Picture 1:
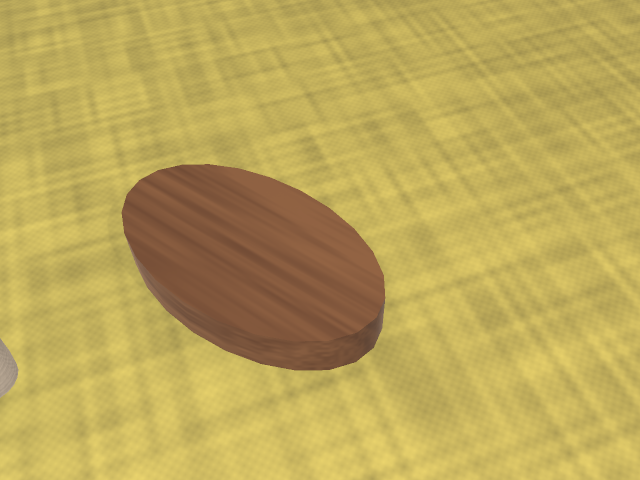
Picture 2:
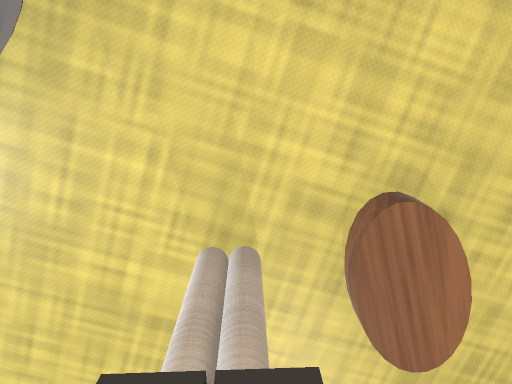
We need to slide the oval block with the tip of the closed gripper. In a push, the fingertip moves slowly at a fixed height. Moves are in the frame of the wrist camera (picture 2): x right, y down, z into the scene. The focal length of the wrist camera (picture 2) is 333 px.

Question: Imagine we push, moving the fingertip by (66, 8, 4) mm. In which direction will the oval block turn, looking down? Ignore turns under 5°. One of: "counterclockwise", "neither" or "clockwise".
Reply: neither

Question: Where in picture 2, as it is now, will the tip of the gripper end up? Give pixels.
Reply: (374, 279)

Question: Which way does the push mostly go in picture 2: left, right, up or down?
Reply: right

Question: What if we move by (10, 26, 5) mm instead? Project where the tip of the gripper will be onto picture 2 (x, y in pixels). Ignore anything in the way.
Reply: (250, 318)

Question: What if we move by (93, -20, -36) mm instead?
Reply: (498, 228)

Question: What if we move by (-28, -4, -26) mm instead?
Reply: (146, 269)

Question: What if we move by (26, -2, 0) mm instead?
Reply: (288, 259)
